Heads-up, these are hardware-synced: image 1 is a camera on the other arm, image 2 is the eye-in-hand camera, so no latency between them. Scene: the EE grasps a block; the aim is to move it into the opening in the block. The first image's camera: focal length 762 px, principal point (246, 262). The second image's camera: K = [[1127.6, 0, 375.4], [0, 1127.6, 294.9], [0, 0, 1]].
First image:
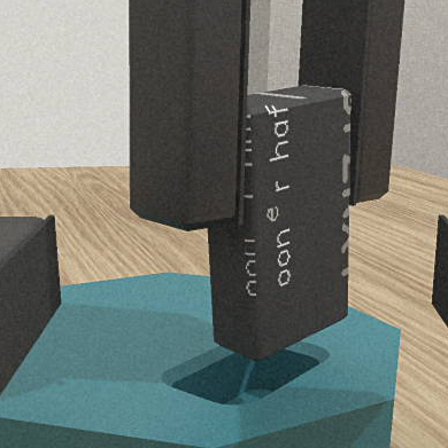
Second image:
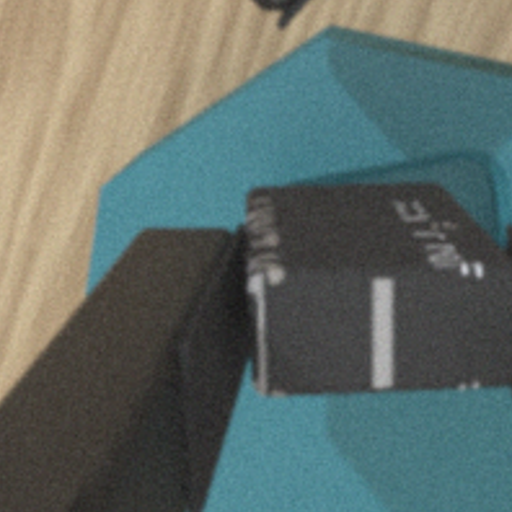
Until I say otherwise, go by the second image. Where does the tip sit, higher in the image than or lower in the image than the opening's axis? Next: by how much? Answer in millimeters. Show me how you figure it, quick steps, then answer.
Tip at (346, 229), opening at (391, 237)
Gap along the axis ≈ 6.7 mm
Pushed straight in, it lands at (347, 218)
Its miss has a component of 19.3 px toward the top of the picture
Scale that way ≈ 6.62 px/mm
Offset = 19.3 / 6.62 = 2.9 mm
Final answer: 2.9 mm higher

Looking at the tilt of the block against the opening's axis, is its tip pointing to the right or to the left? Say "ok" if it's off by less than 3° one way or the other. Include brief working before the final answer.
Tip at (346, 229)
30 mm back along its center line: (370, 287)
If it were straight, that would be at (340, 292)
The difference has a component of 30.3 px to the right
At about 8.66 px/mm, that's 30.3 / 8.66 = 3.5 mm
Its tail end leans asin(3.5 / 30) = 7° that way, so its tip points to the left
Final answer: left

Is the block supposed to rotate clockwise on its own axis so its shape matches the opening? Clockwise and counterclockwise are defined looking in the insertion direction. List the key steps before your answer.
Across its tip, its midline runs from (253, 231) to (438, 226)
Matched to the opening, that would run from (255, 248) to (437, 210)
So it's rolled about 11° clockwise
Final answer: no

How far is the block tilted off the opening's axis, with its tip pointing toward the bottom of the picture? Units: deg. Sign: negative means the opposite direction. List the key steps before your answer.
Tip at (346, 229)
30 mm back along its center line: (370, 287)
If it were straight, that would be at (340, 292)
The difference has a component of 4.7 px toward the top of the picture
At about 8.28 px/mm, that's 4.7 / 8.28 = 0.6 mm
Its tail end leans asin(0.6 / 30) = 1° that way, so its tip points toward the bottom of the picture
Final answer: +1

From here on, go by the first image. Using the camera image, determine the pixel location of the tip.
(282, 330)

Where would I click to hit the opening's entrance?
(249, 364)

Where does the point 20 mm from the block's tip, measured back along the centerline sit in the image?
(280, 238)

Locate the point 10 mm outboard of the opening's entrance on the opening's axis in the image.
(251, 318)

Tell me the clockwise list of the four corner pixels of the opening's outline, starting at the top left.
(162, 378), (258, 333), (327, 352), (237, 404)

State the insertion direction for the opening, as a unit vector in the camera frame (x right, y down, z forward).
[-0.04, 0.96, 0.26]

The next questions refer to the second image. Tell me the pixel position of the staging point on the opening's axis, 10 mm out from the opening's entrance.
(392, 255)

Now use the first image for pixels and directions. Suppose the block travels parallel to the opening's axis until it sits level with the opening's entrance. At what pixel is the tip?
(281, 361)

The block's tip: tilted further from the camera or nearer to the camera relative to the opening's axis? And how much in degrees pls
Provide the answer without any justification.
6° further

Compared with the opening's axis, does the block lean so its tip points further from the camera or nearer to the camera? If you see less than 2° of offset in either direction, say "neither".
further
